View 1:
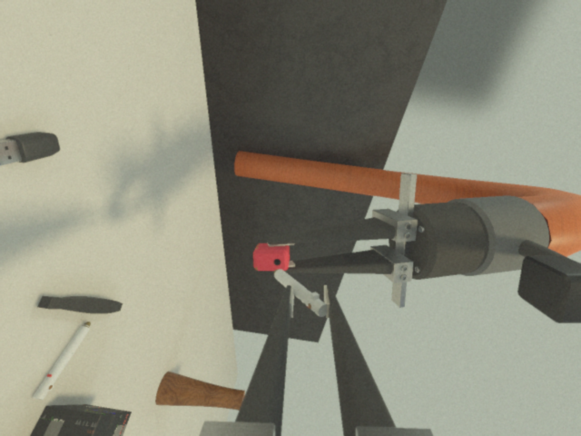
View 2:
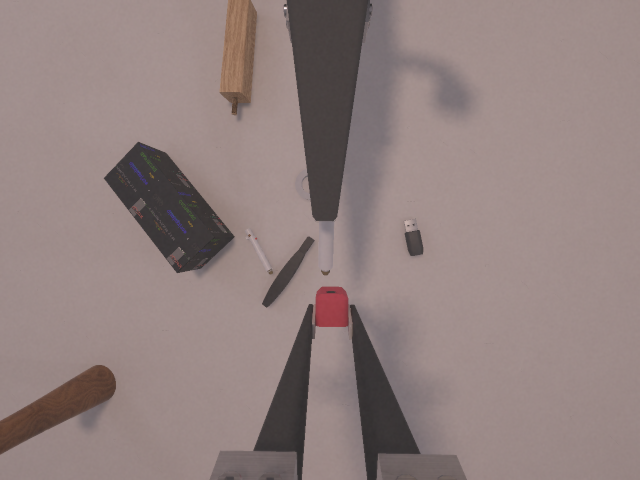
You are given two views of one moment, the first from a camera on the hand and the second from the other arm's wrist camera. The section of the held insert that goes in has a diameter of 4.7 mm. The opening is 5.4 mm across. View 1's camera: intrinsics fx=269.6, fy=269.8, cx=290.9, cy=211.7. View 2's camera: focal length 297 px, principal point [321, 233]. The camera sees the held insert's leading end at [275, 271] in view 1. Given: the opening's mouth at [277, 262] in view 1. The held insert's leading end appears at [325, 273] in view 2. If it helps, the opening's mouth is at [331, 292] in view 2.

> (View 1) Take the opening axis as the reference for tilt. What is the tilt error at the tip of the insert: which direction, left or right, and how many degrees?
Left, 31°
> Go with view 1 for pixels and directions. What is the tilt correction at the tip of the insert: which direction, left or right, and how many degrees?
Right, 31°
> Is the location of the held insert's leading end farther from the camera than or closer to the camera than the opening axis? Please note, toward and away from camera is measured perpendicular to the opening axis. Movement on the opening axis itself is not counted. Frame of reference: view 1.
Farther
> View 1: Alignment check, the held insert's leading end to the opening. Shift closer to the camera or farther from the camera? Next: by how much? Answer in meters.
0.003 m closer
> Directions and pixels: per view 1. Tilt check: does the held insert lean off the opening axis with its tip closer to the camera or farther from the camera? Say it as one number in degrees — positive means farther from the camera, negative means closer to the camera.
10
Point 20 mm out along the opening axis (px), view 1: [274, 274]
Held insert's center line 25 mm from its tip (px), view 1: [293, 286]
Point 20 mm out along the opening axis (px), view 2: [331, 254]
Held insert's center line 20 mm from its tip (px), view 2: [326, 242]
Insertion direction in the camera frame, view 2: [0.00, 1.00, 0.00]
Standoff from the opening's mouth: 0.010 m
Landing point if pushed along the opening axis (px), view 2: [325, 291]
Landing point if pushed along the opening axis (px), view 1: [277, 265]
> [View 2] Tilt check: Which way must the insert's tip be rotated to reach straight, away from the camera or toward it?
The tip must be rotated 32° toward the camera.
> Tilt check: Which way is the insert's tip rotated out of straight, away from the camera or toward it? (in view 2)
The tip is rotated 32° away from the camera.
